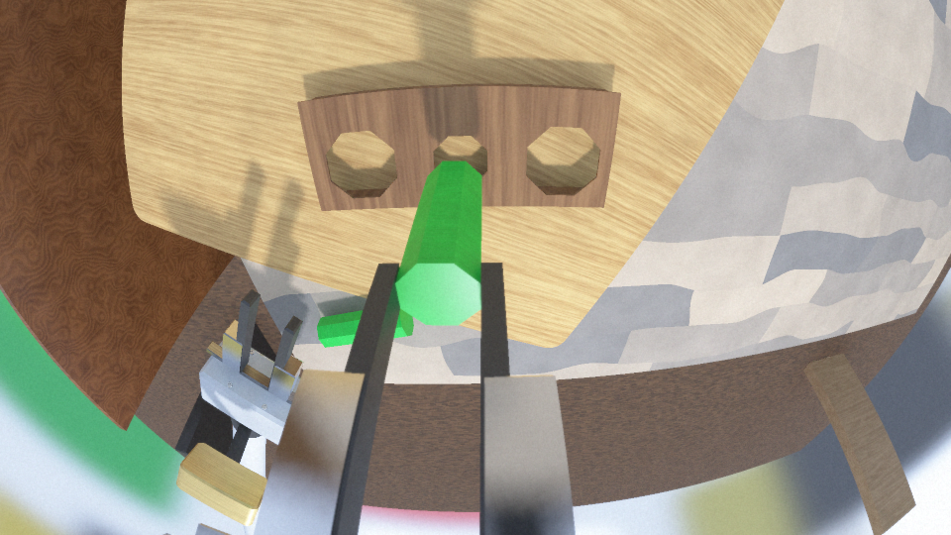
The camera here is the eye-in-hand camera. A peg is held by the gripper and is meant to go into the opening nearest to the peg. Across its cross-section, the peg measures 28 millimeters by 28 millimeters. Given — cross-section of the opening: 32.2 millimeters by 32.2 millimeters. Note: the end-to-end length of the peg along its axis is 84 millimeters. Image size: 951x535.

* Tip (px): (454, 185)
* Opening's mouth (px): (460, 161)
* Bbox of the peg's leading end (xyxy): [427, 160, 482, 209]
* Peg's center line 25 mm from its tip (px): (451, 209)
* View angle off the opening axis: 22°
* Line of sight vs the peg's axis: 26°
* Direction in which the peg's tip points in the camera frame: [0.02, -0.62, 0.78]
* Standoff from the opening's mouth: 33.5 mm
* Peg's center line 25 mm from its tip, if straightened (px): (451, 209)
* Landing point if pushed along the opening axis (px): (458, 161)
